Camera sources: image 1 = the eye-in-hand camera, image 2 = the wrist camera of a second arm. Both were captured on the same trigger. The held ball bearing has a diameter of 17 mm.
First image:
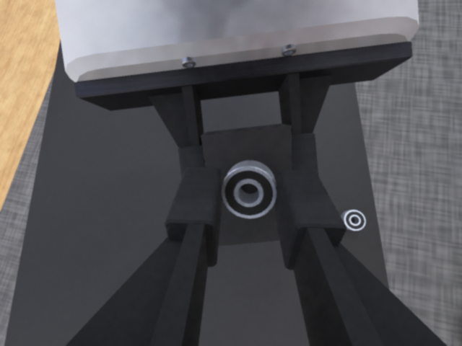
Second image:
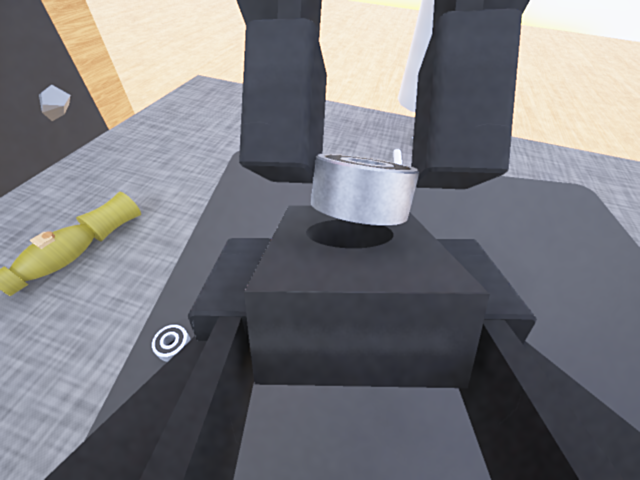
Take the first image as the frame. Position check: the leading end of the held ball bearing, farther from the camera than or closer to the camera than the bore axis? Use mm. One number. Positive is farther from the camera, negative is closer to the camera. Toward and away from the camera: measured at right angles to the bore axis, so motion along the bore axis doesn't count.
-5.5
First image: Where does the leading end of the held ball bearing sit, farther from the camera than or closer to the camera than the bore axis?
Closer
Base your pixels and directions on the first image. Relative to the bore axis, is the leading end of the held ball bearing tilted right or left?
Right
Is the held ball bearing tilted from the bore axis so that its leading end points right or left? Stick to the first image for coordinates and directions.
Right
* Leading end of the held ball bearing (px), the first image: [249, 184]
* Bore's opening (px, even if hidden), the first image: [252, 192]
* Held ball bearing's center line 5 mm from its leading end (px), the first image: [249, 190]
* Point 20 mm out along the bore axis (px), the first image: [259, 218]
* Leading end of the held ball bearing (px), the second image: [358, 208]
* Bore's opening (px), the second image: [349, 231]
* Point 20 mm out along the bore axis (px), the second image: [352, 125]
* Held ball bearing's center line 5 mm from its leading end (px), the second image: [363, 180]
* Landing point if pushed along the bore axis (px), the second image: [357, 241]
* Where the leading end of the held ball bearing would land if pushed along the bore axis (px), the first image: [248, 179]
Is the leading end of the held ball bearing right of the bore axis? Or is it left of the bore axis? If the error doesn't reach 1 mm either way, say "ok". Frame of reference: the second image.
Right
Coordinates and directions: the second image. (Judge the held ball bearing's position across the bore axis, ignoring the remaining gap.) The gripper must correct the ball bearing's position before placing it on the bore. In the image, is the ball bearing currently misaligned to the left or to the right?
To the right
